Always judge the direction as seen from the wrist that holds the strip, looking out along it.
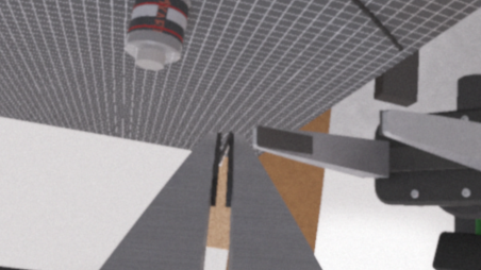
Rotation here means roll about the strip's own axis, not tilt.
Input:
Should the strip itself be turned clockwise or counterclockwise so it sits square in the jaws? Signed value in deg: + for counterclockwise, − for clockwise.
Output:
18
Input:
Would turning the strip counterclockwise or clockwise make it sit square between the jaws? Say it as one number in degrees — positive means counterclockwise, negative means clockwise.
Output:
18
